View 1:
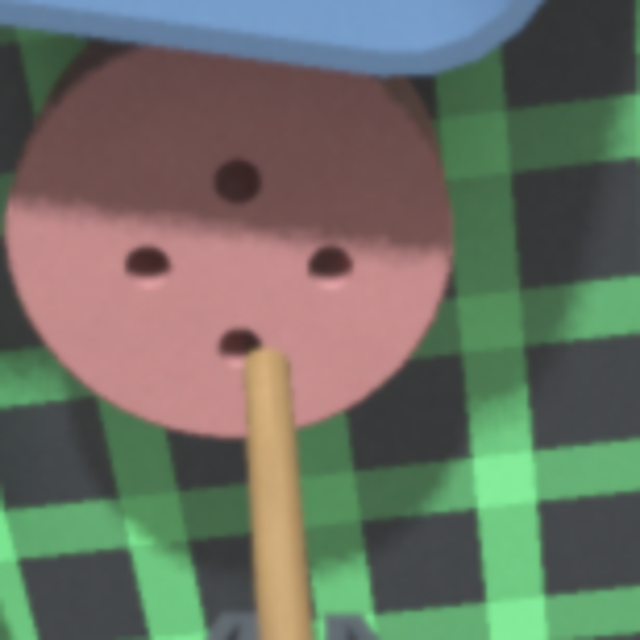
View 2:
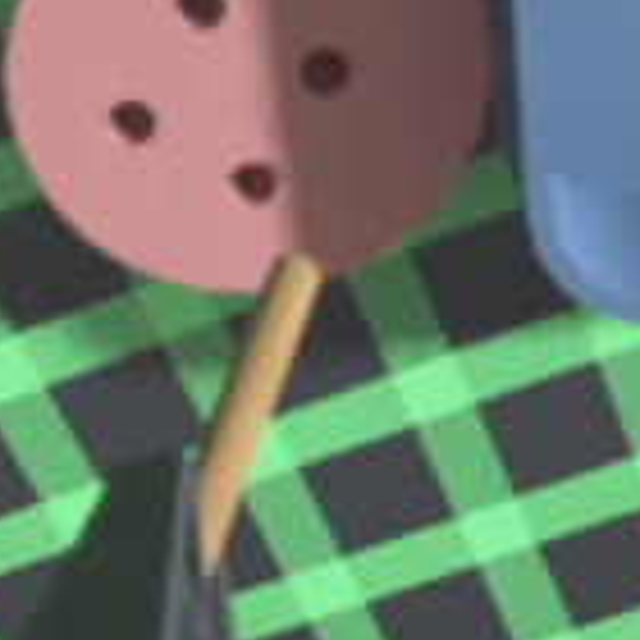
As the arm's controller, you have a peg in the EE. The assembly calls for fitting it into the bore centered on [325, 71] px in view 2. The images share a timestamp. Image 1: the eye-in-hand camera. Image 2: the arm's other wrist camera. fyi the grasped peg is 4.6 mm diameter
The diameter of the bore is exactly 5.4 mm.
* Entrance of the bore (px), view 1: [237, 181]
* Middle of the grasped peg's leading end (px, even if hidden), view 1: [266, 361]
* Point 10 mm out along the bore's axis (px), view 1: [234, 215]
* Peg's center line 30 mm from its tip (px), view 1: [283, 610]
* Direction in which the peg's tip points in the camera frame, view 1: [-0.07, -0.73, 0.68]
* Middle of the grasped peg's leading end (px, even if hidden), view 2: [295, 270]
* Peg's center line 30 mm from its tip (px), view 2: [206, 499]
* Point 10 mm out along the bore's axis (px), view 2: [331, 111]
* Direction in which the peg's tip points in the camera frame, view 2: [0.28, -0.60, 0.75]
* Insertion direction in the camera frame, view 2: [0.00, -0.49, 0.87]
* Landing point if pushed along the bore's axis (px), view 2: [279, 118]
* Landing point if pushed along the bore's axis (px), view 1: [271, 230]

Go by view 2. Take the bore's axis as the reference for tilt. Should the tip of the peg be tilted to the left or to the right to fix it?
The tip should be tilted to the left.

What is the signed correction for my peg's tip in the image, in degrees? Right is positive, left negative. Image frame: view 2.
-17°

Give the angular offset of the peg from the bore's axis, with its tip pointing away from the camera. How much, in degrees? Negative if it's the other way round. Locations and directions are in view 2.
-6

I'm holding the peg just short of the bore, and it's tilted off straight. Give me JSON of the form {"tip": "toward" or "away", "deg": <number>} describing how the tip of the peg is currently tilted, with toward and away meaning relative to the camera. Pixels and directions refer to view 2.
{"tip": "toward", "deg": 6}

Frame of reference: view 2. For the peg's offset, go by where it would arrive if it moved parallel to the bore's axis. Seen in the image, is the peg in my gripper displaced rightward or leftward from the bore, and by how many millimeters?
Leftward, 5.3 mm

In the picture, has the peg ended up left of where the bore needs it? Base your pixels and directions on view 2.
Yes

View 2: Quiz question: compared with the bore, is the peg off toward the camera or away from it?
Away from it

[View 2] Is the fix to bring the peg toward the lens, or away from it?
Toward the lens, 4.5 mm.

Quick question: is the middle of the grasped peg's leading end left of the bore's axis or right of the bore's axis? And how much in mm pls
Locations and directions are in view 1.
Right, 4.2 mm

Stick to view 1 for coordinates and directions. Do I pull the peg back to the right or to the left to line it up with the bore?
left
